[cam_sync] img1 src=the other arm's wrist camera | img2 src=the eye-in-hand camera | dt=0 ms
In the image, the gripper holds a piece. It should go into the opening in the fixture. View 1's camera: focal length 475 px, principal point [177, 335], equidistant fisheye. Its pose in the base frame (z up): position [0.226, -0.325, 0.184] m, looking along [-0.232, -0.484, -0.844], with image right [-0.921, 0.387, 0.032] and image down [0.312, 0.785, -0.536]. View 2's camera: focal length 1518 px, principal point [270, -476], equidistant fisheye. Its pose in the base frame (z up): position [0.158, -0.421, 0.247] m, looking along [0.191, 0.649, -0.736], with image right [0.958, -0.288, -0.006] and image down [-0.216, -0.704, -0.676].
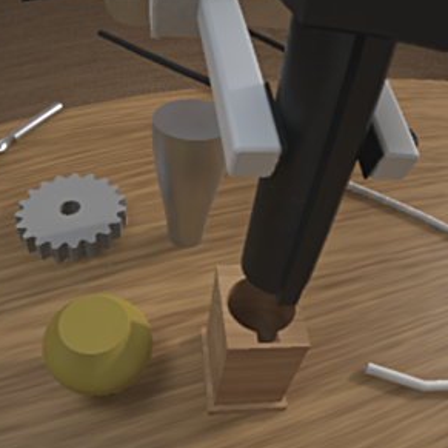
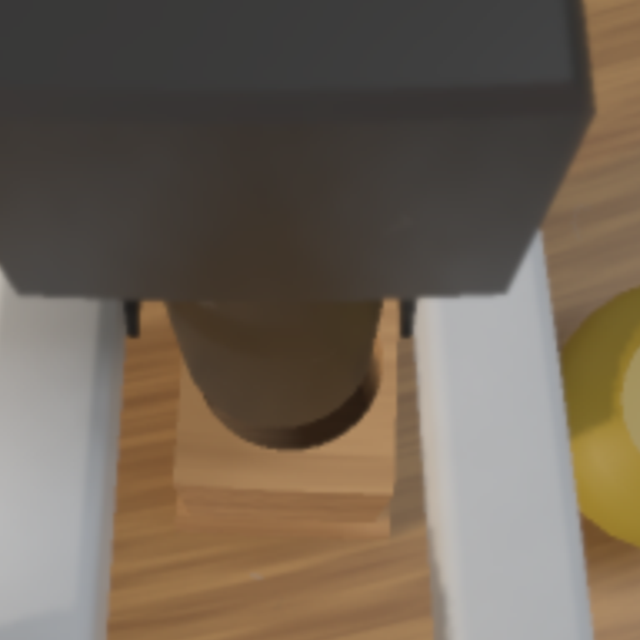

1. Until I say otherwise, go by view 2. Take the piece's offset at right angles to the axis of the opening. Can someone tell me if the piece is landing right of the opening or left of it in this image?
It's landing left of it.
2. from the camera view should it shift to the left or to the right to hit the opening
to the right
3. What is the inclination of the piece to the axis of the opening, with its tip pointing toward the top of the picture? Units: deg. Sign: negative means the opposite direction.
0
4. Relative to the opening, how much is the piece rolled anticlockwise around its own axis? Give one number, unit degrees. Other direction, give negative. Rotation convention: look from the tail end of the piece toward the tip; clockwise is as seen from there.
3
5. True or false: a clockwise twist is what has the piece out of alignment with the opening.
False
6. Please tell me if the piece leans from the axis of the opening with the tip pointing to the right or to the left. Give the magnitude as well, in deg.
Right, 1°
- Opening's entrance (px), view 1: [261, 303]
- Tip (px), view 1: [275, 268]
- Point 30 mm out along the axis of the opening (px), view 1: [282, 231]
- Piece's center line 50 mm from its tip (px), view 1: [324, 106]
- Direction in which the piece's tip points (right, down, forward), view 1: [-0.04, 0.53, 0.85]
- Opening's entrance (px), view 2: [289, 361]
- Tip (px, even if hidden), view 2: [277, 337]
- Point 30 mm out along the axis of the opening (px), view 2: [291, 301]
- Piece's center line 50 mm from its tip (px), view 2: [268, 192]
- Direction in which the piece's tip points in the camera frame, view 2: [0.02, 0.68, 0.73]
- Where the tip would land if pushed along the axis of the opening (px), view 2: [277, 365]
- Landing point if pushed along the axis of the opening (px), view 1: [265, 302]
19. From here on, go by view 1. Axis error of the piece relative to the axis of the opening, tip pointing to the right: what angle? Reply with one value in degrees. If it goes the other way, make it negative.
-1
